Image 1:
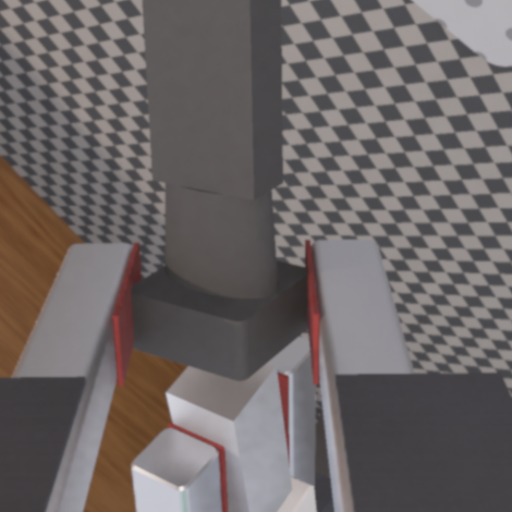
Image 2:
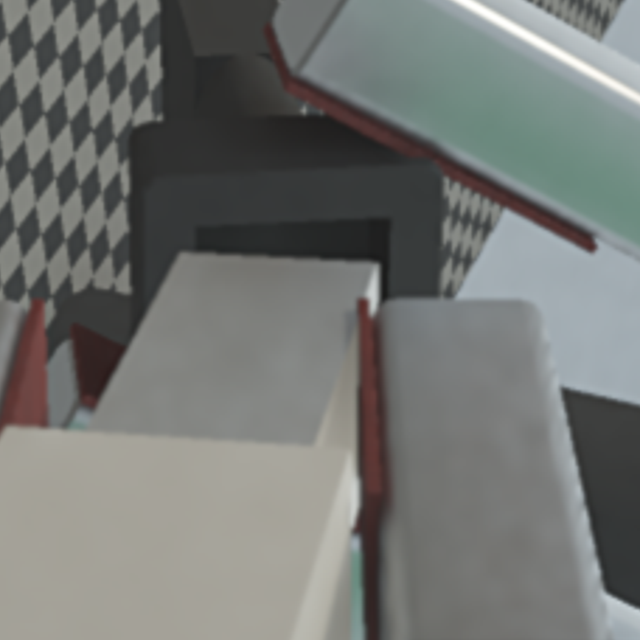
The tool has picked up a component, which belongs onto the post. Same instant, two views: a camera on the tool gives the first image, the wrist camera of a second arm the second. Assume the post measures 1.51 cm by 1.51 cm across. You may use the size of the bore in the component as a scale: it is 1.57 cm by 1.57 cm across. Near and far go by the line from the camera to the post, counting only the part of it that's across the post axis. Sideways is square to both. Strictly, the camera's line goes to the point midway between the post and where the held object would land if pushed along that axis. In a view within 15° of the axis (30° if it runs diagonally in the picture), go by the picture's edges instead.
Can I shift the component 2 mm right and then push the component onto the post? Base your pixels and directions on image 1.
Not yet. That move goes the wrong way. Swing the component's rear end 7° left and 16° towards the camera, pivoting on its leading end. Shift the component 2 mm left. Then push it straight on.
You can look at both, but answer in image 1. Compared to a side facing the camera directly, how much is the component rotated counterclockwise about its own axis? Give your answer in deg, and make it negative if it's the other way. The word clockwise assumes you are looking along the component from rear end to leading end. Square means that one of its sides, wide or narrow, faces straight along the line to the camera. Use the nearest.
-34
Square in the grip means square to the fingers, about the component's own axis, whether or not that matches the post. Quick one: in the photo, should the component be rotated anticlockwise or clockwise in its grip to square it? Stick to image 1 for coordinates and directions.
It should be rotated anticlockwise in its grip.
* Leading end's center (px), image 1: [222, 336]
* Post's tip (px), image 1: [221, 379]
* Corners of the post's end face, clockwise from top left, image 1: [210, 340], [276, 365], [233, 421], [166, 392]
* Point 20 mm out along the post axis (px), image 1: [207, 301]
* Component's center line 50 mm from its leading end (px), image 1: [213, 63]
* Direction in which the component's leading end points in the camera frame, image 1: [0.03, 0.94, 0.35]
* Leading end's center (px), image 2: [292, 309]
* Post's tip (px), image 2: [278, 349]
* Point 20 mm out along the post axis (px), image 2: [317, 254]
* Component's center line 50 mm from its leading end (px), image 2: [219, 72]
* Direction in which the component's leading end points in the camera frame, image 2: [0.14, 0.43, -0.89]
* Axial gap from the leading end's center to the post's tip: 11 mm
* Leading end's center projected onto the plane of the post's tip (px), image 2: [269, 365]
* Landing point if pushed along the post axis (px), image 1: [229, 379]
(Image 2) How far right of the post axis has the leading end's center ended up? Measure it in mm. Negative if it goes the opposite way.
0
